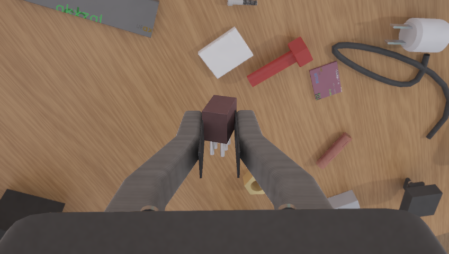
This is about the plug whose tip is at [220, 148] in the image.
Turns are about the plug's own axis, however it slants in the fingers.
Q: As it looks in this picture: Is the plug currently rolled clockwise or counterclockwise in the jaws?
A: clockwise
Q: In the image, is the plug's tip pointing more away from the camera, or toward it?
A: away
